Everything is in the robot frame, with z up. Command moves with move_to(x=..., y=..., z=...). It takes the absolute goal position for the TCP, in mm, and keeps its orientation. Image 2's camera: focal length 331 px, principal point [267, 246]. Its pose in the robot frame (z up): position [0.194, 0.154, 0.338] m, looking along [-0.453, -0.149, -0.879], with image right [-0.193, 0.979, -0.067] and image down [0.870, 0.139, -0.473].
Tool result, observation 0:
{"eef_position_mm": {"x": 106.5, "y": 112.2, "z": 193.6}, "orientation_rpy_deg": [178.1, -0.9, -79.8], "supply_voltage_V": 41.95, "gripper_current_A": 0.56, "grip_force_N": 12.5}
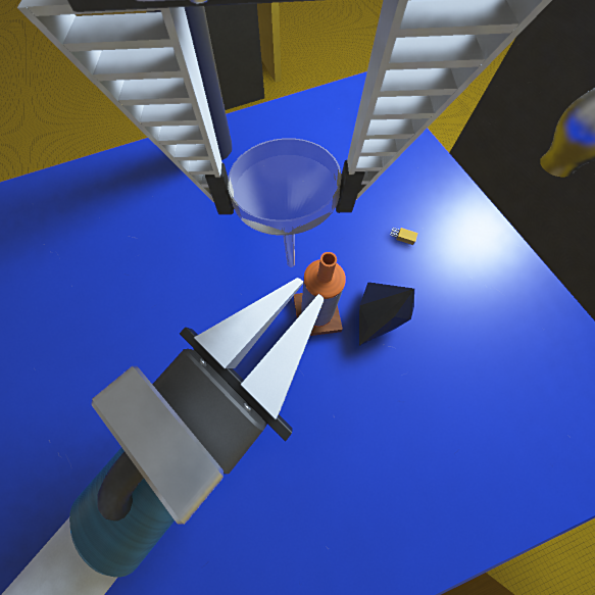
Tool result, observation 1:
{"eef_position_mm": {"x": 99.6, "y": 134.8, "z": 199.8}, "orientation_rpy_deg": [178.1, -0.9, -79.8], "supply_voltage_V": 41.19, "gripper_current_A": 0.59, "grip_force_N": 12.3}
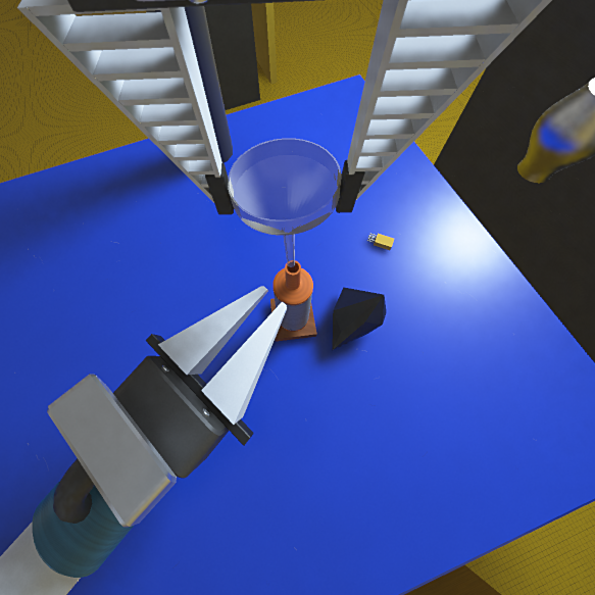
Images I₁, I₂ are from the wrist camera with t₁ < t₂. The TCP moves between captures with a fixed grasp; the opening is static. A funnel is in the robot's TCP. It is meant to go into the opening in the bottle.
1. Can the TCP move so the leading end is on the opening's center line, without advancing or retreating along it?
move_to(x=98.2, y=135.8, z=199.8)
